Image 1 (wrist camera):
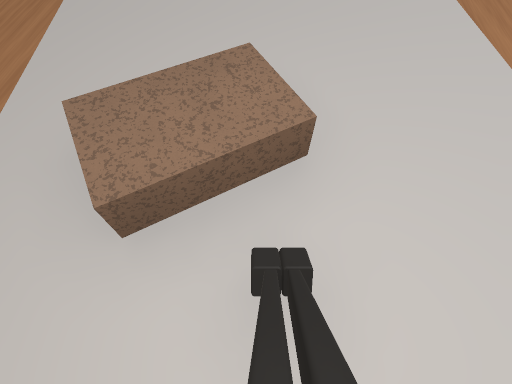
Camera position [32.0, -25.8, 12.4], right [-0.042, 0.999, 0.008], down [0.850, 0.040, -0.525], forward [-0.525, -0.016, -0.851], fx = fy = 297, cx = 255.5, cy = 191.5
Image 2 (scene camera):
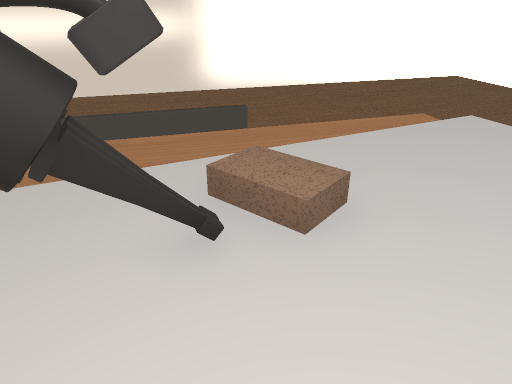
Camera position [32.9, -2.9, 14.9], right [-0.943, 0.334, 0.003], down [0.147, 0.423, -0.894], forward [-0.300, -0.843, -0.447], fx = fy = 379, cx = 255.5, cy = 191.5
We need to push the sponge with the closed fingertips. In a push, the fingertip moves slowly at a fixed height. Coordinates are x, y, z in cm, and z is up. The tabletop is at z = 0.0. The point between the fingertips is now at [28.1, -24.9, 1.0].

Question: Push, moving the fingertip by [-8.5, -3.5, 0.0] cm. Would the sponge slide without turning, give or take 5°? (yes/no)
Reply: no

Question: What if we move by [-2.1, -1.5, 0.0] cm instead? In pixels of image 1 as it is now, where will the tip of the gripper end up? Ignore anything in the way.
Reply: [244, 211]

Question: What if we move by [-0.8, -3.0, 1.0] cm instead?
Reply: [201, 230]
